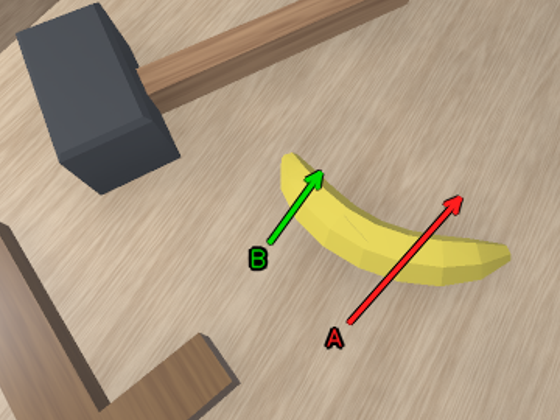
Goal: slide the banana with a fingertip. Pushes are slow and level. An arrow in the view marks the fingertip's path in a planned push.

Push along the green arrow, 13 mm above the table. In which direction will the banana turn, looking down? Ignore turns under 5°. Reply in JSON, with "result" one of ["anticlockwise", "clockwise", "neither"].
{"result": "clockwise"}
